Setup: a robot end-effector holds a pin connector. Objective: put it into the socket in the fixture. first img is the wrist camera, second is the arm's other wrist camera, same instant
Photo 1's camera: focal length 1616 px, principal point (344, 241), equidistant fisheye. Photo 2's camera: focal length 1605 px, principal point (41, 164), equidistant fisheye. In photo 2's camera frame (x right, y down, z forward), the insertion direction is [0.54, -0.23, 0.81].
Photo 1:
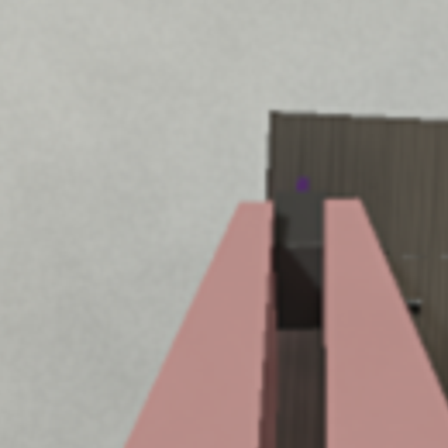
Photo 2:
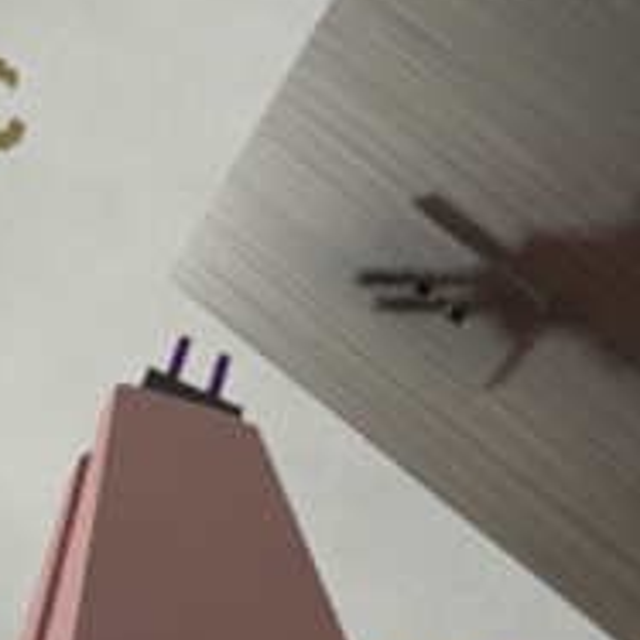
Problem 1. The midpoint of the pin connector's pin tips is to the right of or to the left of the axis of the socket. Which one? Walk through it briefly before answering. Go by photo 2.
Tip at (204, 349), socket at (438, 302)
Gap along the axis ≈ 9.5 mm
Pushed straight in, it lands at (254, 313)
Its miss has a component of 184.7 px left
Scale that way ≈ 11.21 px/mm
Offset = 184.7 / 11.21 = 16.5 mm
So: left

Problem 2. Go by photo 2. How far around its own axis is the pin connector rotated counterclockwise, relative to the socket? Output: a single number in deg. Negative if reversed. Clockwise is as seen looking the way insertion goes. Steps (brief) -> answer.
Across its tip, its midline runs from (178, 338) to (229, 361)
Matched to the socket, that would run from (179, 336) to (228, 363)
So it's rolled about 5° counterclockwise
So: 5

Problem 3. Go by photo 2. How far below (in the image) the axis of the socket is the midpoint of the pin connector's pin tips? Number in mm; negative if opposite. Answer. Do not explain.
4.3

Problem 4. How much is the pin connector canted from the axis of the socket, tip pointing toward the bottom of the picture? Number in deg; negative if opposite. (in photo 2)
-10
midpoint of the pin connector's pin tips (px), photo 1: (303, 199)
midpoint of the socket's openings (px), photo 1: (412, 326)
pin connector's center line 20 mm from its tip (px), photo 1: (300, 283)
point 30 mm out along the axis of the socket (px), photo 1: (439, 355)
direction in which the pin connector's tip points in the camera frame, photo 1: [-0.01, -0.37, 0.93]
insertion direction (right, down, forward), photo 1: [-0.03, -0.03, 1.00]
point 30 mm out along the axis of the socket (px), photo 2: (285, 442)
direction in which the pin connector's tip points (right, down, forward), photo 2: [0.25, -0.43, 0.87]
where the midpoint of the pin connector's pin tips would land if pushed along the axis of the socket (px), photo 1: (303, 199)

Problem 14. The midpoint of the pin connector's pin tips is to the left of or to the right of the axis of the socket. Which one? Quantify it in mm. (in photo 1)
left, 11.1 mm

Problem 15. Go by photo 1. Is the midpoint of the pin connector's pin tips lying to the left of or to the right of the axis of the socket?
left
